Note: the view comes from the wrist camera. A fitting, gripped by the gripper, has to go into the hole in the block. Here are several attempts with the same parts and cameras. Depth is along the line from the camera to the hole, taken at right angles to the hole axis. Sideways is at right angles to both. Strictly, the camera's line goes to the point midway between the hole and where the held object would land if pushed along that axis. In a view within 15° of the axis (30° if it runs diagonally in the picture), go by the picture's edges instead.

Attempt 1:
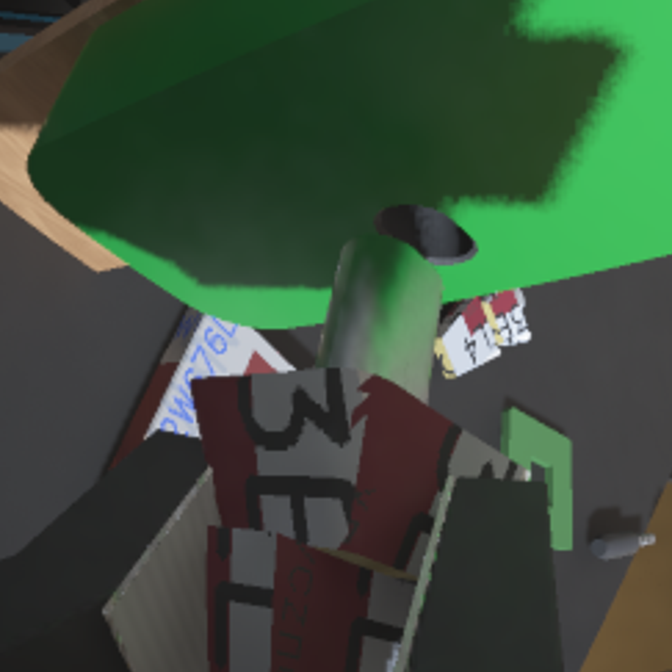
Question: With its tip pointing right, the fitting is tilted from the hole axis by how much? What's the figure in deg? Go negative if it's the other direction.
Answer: 3
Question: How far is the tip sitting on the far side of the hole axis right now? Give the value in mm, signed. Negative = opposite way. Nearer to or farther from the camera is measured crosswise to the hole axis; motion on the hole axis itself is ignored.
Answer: -8
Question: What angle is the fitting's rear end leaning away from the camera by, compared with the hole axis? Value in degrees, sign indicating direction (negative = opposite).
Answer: -3
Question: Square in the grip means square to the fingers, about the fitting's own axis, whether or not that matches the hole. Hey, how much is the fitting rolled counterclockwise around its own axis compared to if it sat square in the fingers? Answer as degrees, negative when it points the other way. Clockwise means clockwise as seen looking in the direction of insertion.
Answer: 24

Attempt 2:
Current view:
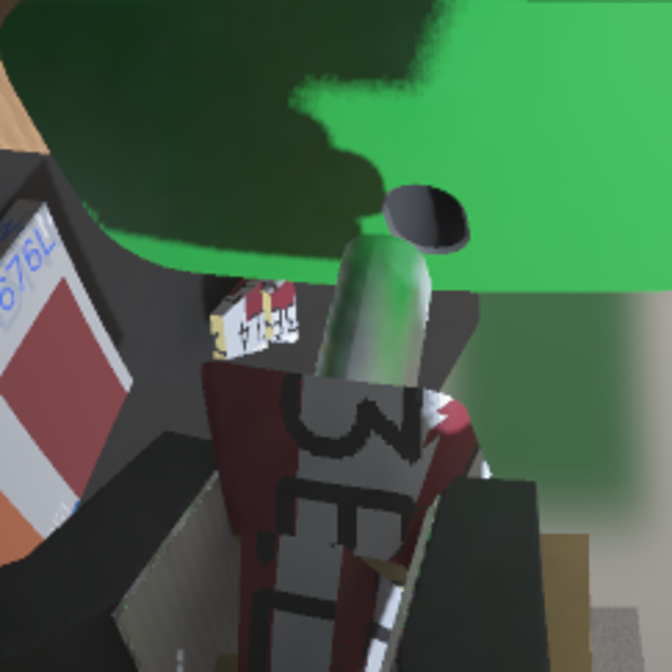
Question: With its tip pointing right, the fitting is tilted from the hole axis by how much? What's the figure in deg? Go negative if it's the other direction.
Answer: 2
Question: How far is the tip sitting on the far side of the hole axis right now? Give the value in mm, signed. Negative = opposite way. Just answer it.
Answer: -7
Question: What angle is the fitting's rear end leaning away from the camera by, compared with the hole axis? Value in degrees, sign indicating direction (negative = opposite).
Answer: 1
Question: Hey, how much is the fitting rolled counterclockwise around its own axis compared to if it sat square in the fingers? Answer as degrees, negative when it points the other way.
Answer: 0

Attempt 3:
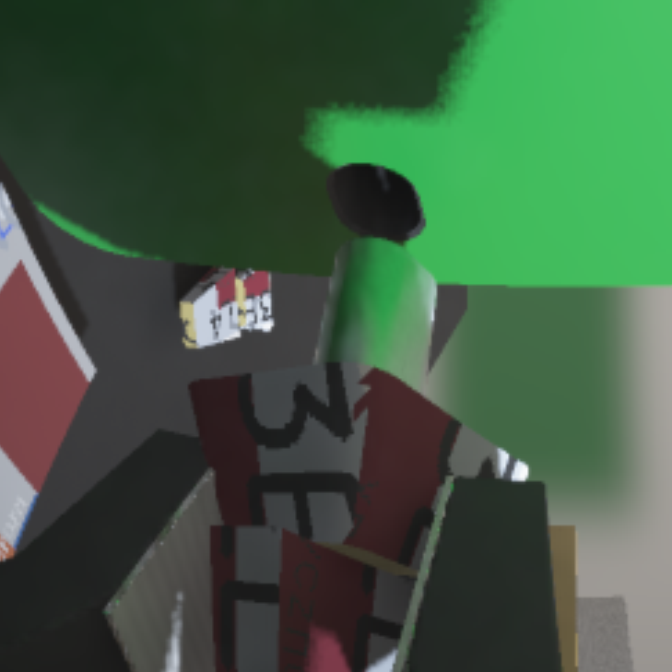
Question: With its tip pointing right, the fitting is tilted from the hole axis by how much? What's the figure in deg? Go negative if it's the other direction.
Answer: 0
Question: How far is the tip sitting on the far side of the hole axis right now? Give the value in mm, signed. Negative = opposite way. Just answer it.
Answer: 2
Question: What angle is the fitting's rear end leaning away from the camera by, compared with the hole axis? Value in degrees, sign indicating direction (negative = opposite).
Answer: -2
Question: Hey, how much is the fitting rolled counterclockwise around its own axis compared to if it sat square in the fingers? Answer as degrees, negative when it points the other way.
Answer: 24

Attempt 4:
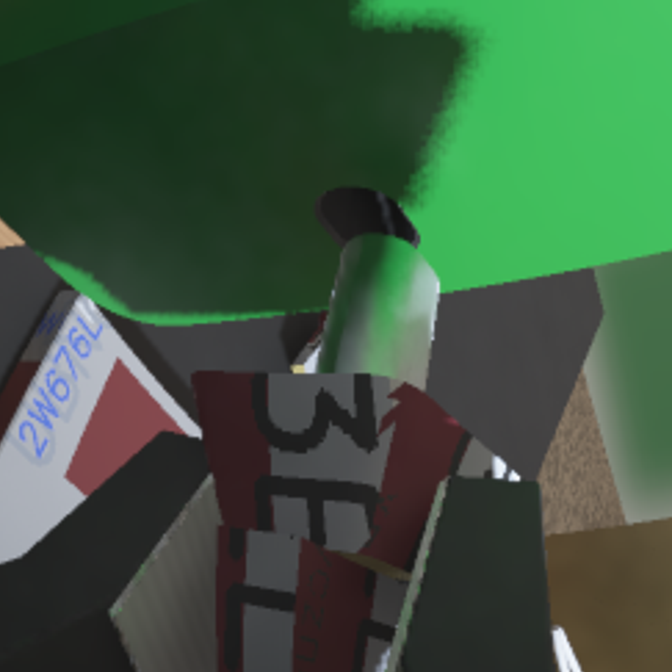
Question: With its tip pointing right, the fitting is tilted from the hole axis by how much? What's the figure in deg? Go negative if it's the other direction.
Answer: 6
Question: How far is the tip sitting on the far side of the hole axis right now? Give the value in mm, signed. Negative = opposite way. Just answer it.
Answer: -2
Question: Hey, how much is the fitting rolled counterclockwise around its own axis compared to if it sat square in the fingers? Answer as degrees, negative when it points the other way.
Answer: 16

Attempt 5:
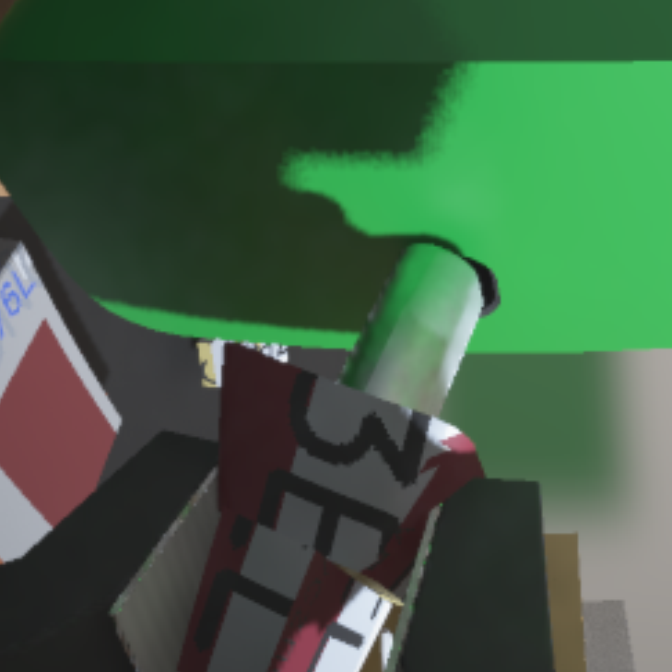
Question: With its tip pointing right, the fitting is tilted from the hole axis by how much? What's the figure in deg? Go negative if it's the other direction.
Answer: 18
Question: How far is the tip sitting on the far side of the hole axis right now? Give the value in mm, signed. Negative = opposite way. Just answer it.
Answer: -4
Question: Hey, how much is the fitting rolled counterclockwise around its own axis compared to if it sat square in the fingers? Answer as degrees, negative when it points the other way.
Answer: 0

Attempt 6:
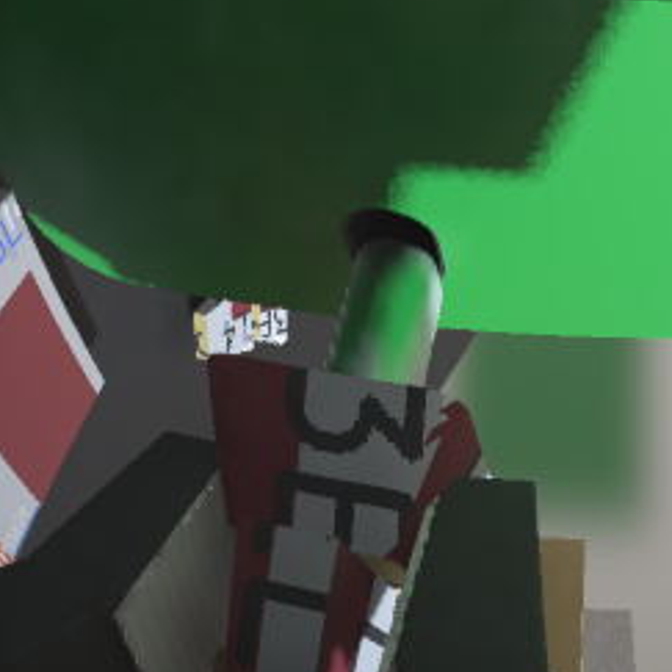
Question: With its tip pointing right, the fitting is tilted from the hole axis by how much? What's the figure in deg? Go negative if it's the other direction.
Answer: 2
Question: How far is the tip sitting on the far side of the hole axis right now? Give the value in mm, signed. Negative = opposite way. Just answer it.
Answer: 3
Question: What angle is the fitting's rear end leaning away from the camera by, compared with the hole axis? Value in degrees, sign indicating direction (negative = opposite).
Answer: -1
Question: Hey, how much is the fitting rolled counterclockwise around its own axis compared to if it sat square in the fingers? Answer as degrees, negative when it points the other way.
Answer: 0

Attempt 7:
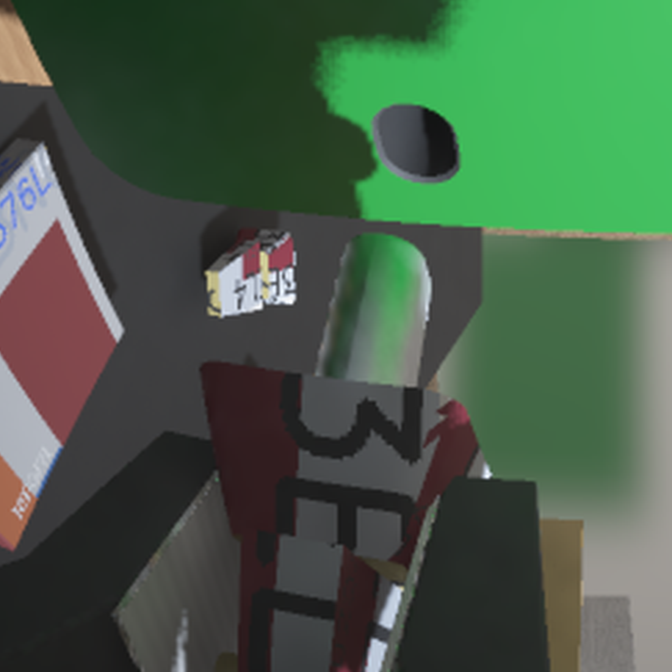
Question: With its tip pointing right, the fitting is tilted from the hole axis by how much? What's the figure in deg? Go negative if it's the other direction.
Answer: 0
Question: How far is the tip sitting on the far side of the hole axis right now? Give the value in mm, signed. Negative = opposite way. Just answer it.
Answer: 0
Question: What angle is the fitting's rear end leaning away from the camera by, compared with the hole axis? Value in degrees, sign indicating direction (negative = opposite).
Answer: 0
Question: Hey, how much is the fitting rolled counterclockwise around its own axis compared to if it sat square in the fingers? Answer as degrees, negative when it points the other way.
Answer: 0

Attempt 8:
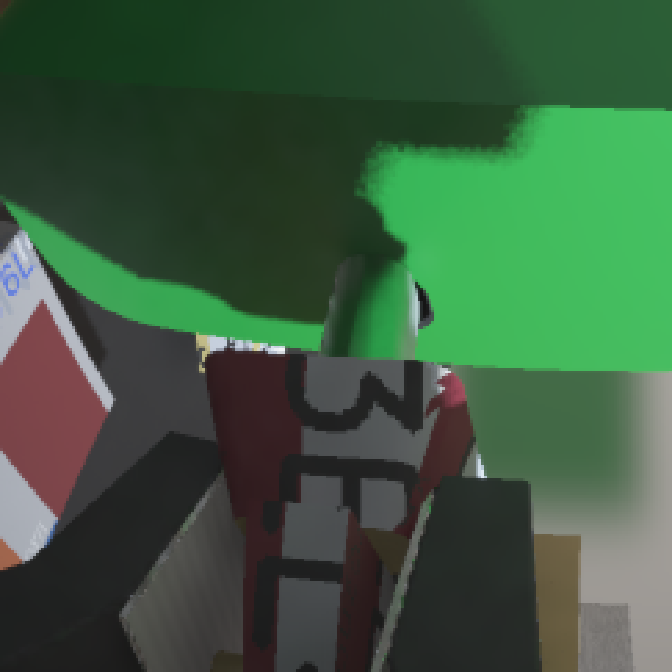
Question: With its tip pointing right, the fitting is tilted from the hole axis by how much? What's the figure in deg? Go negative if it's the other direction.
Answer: -1
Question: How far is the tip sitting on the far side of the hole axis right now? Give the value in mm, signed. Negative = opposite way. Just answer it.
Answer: -4
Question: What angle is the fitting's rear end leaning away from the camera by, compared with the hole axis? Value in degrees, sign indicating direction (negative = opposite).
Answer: -11
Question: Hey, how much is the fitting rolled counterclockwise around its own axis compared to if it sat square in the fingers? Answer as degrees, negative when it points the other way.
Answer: 0
